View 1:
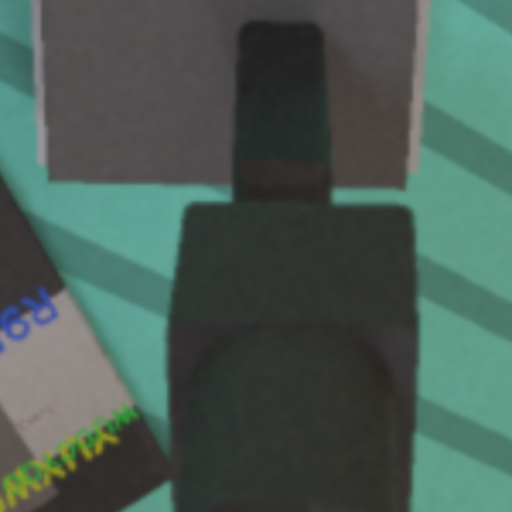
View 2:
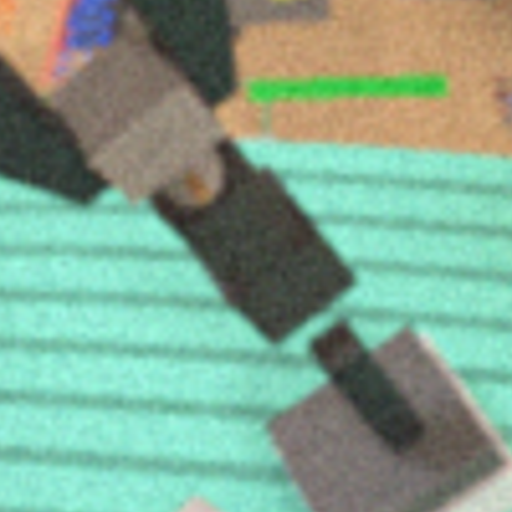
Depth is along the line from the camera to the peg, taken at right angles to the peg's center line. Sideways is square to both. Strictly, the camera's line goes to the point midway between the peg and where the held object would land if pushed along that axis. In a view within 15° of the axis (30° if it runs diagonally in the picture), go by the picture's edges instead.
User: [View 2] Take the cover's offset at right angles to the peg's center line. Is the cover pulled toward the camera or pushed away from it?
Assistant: pushed

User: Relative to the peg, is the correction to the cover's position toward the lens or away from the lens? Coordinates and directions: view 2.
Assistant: Toward the lens

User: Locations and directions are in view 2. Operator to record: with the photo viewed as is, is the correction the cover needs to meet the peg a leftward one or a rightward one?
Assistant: Leftward

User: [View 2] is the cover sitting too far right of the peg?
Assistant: yes

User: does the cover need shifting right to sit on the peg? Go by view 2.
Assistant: no

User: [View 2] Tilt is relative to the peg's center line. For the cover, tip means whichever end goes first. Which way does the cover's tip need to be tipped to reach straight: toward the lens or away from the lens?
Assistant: Toward the lens, by 6°.
